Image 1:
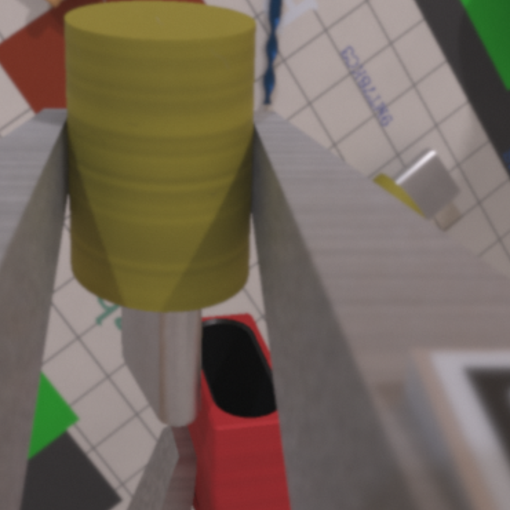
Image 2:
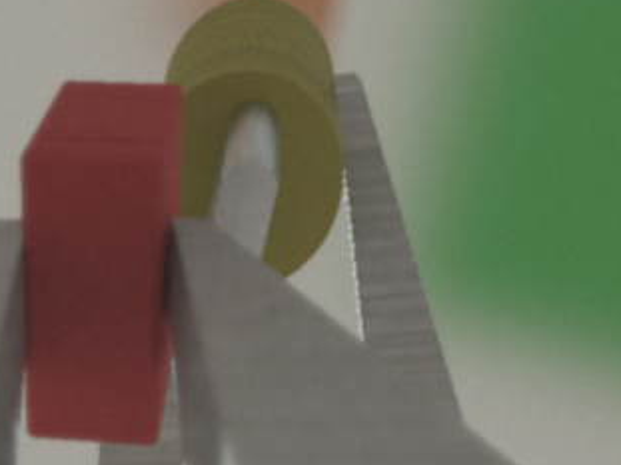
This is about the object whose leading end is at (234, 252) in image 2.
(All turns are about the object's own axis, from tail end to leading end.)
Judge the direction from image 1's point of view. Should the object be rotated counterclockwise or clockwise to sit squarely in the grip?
clockwise
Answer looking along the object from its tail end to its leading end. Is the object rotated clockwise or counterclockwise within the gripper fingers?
counterclockwise
